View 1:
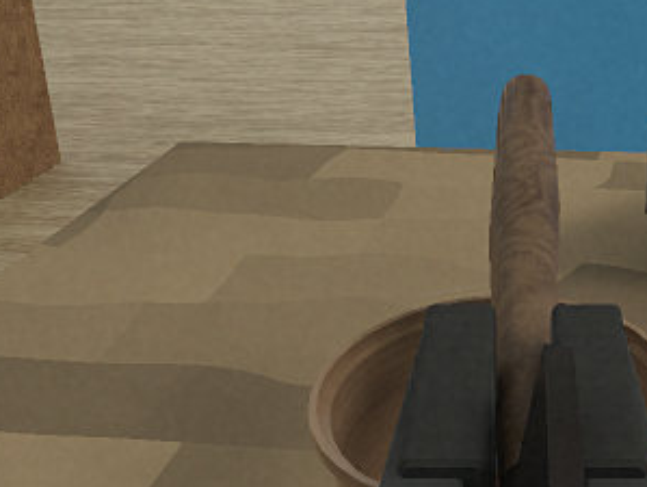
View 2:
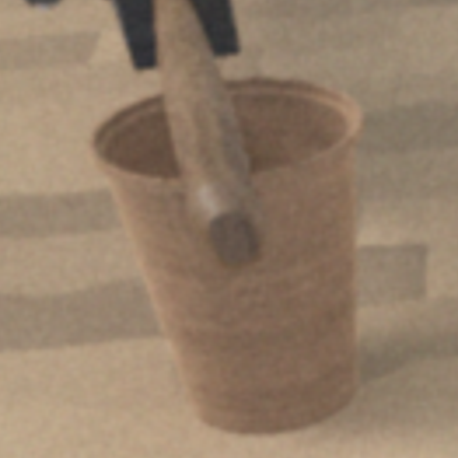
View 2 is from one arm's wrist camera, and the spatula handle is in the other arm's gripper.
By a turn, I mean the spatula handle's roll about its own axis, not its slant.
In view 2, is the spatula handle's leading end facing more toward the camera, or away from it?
toward
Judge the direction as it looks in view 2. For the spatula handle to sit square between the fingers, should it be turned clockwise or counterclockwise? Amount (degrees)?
11° clockwise
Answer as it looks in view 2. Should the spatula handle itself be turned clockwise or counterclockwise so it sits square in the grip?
clockwise
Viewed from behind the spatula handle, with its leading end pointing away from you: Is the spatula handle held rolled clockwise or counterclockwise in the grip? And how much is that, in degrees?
11° clockwise
